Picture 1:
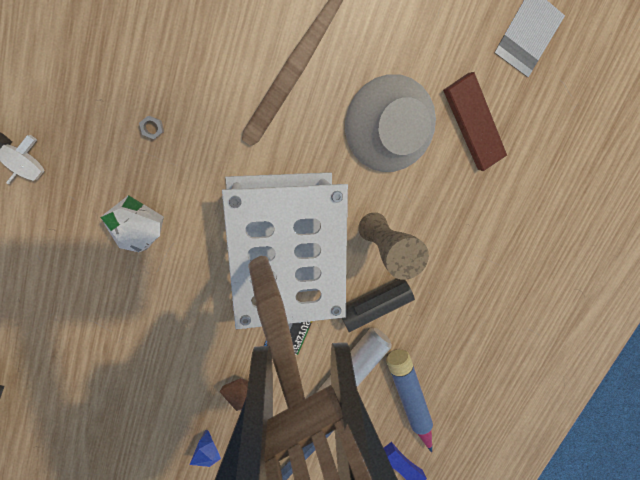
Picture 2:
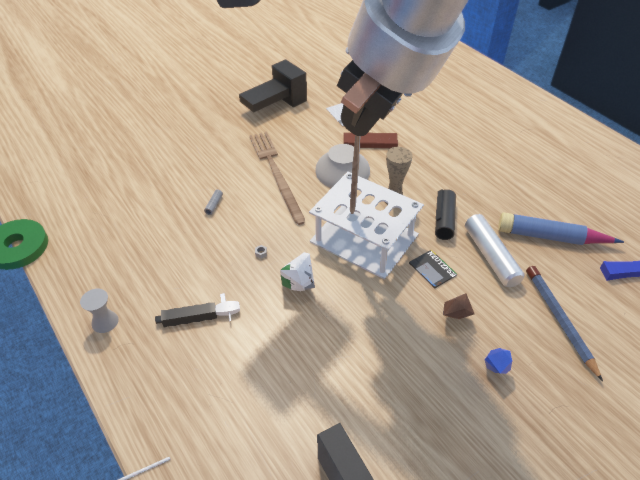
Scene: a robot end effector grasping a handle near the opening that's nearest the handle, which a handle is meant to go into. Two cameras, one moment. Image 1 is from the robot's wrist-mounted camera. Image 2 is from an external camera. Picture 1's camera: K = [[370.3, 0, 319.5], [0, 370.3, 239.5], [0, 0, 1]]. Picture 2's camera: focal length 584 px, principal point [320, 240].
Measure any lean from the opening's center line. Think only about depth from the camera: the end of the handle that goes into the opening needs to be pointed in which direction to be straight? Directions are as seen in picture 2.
Away from the camera
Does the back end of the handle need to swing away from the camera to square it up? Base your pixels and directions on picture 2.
No
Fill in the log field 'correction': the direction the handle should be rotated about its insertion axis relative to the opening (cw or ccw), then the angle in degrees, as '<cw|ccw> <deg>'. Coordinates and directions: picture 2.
cw 23
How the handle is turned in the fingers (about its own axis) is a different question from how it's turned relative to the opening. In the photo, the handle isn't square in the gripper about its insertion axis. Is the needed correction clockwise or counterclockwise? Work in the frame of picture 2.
Clockwise
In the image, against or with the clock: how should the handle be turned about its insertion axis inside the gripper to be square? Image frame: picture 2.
with the clock
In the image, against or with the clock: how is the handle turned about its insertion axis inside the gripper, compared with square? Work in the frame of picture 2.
against the clock
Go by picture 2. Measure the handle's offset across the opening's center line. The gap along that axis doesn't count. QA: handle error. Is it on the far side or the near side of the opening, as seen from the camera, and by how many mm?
Near side, 1.8 mm
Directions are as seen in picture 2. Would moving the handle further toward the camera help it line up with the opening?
No
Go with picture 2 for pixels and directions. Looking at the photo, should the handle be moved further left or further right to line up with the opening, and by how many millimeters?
Further right, 1.1 mm
